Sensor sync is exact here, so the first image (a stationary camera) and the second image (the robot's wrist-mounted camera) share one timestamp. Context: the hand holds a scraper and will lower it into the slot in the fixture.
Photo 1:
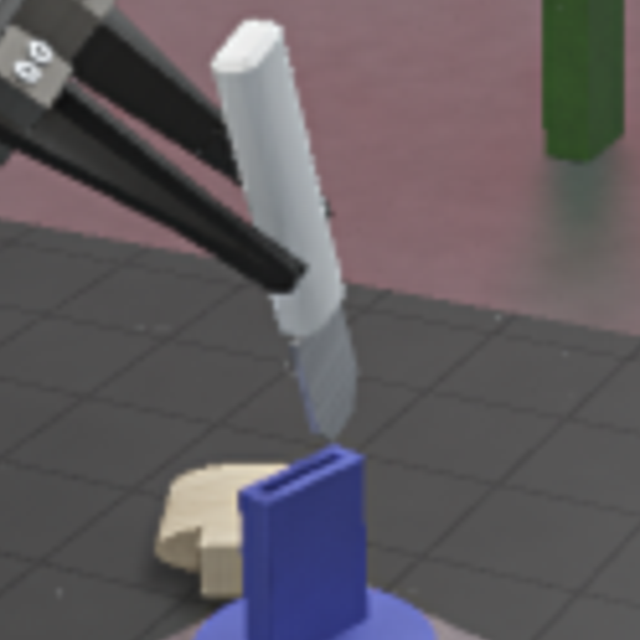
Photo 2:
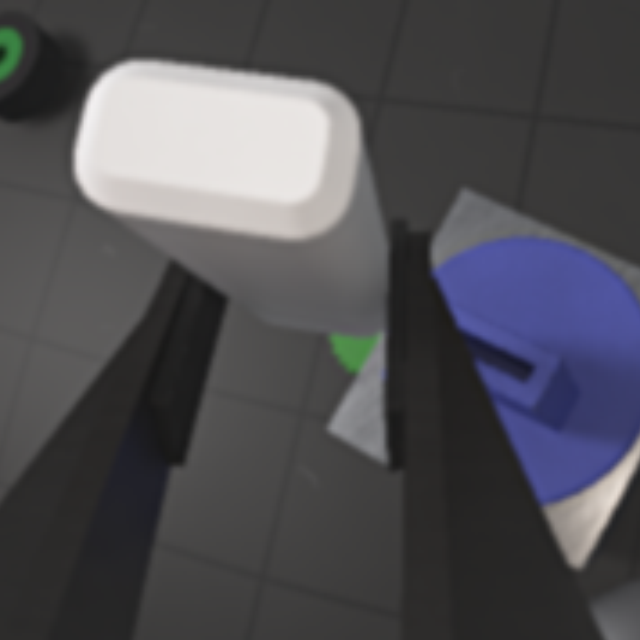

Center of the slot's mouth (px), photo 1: [300, 472]
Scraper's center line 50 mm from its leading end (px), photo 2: [312, 277]
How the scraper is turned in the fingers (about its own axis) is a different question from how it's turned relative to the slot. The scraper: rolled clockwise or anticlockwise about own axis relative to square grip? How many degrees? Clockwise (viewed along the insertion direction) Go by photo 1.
Clockwise, 9°
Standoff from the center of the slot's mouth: 3 mm
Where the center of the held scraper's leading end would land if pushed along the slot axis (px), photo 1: [341, 436]
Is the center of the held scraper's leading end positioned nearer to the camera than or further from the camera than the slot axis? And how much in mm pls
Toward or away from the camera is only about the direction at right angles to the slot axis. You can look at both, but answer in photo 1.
Further, 19 mm
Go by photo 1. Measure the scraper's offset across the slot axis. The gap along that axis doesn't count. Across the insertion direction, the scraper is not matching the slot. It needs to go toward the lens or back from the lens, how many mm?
Toward the lens, 19 mm.
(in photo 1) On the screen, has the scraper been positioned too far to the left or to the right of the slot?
It has been positioned too far to the right.
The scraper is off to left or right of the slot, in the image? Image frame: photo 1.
Right
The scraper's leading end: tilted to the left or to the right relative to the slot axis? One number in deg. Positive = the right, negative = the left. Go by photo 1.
+9
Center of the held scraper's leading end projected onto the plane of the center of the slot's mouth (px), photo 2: [350, 323]
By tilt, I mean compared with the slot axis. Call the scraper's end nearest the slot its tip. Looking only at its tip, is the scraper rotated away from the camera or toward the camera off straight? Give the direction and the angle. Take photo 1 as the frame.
Away from the camera, 10°
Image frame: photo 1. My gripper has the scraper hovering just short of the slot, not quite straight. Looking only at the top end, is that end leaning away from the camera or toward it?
Toward the camera.
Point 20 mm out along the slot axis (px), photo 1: [296, 397]
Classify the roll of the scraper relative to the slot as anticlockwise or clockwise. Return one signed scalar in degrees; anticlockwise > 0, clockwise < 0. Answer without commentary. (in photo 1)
+21
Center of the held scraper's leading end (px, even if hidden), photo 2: [345, 320]
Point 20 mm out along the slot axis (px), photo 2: [441, 318]
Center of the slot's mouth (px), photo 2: [466, 342]
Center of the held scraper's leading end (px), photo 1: [341, 426]
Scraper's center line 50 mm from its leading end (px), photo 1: [299, 259]
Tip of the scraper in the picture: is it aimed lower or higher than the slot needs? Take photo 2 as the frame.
higher
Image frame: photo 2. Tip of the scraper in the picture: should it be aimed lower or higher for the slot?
lower
